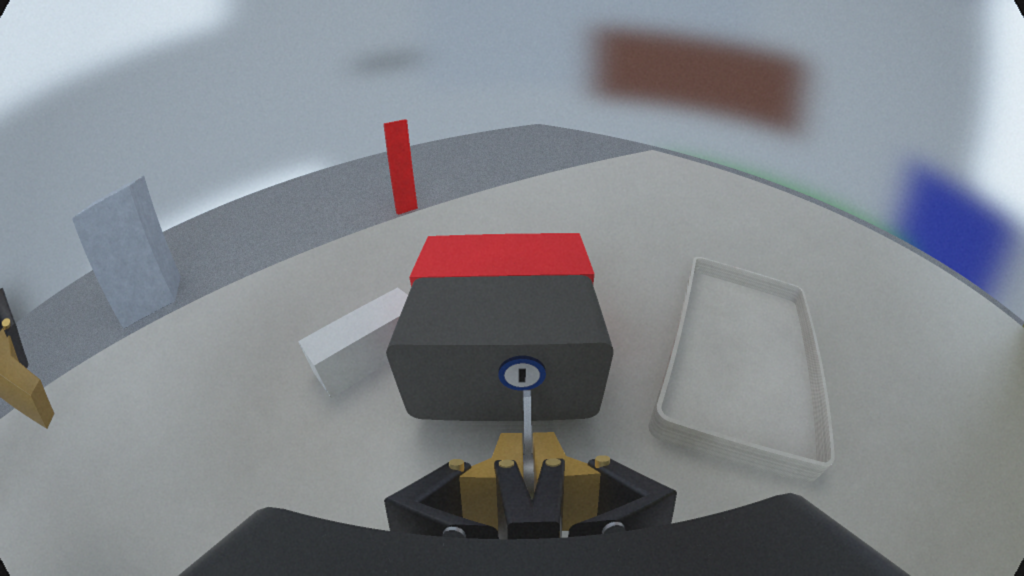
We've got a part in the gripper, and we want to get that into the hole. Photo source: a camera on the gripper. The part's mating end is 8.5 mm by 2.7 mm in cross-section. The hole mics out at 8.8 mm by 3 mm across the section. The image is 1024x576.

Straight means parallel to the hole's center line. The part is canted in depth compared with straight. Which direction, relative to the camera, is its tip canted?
Toward the camera
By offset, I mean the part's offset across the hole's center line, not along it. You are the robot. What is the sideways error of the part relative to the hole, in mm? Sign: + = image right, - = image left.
+1.8 mm
